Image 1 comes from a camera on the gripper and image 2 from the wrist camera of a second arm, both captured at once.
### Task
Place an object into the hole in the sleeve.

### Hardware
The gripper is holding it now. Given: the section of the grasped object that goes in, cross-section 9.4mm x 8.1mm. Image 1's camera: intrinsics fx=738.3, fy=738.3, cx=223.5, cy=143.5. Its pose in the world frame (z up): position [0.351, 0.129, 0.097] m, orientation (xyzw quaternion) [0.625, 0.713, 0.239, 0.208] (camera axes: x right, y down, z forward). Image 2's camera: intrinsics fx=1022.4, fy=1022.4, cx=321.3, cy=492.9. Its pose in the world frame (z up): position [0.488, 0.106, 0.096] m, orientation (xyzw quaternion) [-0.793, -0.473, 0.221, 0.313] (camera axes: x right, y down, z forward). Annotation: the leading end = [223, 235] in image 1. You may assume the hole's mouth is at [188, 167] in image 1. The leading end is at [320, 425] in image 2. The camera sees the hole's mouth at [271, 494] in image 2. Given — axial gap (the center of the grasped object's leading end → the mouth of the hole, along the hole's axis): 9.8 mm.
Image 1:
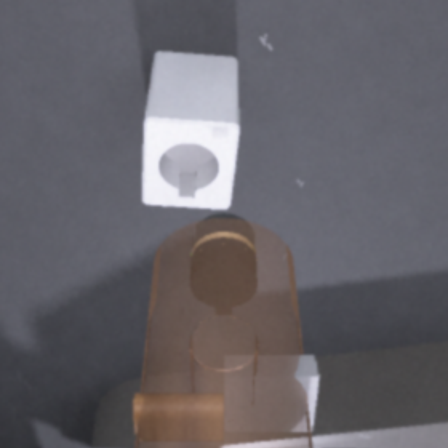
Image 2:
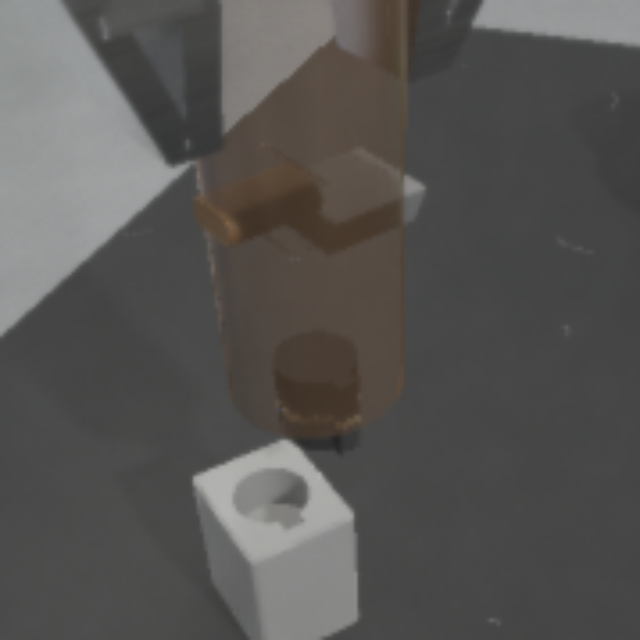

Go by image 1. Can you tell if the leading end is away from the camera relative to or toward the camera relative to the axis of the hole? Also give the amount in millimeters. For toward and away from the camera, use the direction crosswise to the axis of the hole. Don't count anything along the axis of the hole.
Away, 3.2 mm
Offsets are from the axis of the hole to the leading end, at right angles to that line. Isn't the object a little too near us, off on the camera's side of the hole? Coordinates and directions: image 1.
No
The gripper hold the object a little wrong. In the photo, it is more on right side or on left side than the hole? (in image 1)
Right side
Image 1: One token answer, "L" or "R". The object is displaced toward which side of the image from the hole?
R
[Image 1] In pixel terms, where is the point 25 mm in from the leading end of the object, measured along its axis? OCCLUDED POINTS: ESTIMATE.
[223, 406]
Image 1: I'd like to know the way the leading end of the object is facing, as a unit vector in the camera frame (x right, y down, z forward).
[0.00, -0.60, 0.80]
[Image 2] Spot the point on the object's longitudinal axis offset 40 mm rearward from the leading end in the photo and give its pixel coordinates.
[290, 15]
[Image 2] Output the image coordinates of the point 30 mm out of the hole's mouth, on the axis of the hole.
[240, 252]
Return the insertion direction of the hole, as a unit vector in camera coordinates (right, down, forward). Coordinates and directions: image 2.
[0.05, 0.71, 0.71]
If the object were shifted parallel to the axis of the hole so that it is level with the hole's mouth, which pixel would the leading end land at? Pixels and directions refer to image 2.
[325, 493]
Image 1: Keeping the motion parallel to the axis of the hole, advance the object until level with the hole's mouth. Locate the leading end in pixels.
[223, 186]
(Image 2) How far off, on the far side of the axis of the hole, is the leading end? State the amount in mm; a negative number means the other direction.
-0.6
